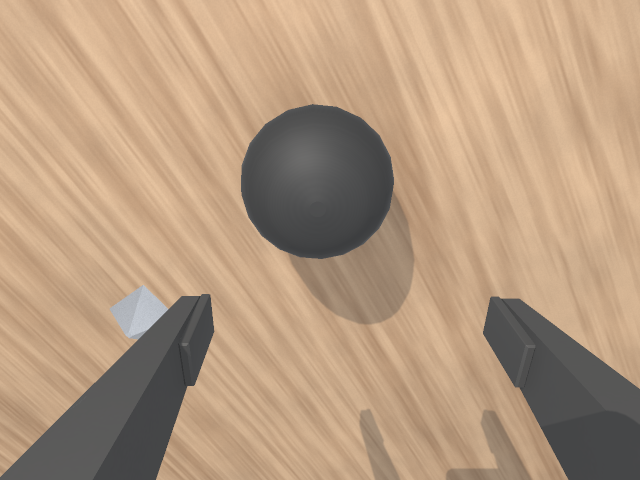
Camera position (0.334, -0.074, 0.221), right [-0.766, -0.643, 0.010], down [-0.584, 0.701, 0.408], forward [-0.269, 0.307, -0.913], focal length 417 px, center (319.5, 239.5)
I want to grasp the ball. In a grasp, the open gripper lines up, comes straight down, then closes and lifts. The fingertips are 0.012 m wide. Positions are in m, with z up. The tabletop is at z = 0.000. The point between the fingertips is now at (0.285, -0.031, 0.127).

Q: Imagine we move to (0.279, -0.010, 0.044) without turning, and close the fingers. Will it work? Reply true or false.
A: false

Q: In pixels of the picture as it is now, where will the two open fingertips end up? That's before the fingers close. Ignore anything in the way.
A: (237, 249) and (395, 250)

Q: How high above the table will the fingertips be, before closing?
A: 0.044 m
